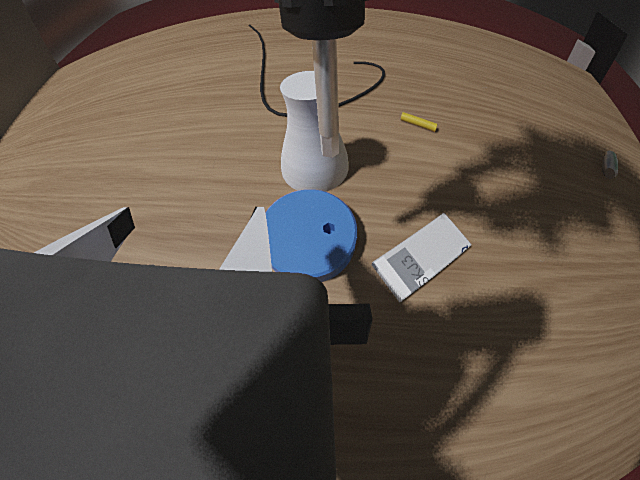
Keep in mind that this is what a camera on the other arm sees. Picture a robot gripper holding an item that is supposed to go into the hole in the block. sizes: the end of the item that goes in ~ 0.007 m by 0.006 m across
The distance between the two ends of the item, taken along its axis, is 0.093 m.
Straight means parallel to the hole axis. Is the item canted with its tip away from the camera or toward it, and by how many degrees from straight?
Tip toward the camera, 6°

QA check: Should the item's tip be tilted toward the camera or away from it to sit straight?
The tip should be tilted 6° away from the camera.

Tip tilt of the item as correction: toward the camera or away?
As correction, the tip should be tilted 6° away from the camera.

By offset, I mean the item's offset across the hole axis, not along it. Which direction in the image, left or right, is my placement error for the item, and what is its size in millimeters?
Right, 1.3 mm

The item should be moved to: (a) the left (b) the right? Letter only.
a
